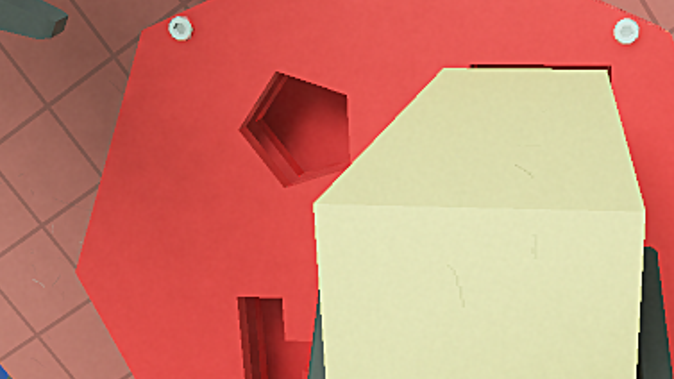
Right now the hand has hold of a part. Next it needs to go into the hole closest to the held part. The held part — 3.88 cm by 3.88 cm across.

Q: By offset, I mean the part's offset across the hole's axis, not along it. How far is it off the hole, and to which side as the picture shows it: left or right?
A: 2.6 mm to the left
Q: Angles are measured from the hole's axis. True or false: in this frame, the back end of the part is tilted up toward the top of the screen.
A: False
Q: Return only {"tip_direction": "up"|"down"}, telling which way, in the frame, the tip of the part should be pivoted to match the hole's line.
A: {"tip_direction": "down"}
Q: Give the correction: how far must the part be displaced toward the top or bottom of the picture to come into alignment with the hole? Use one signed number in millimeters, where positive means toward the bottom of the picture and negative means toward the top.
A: +3.7 mm
